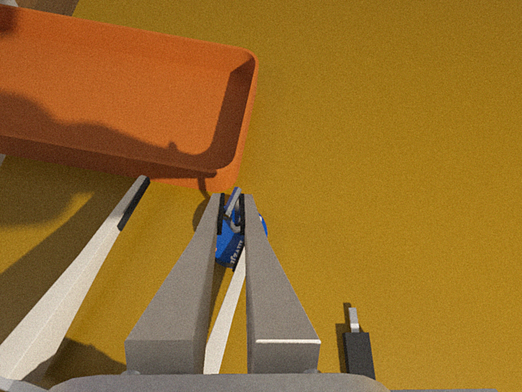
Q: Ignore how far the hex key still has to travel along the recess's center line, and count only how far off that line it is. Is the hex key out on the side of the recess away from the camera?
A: No

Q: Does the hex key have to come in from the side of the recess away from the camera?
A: No

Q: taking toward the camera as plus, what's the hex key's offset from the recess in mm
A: +2 mm
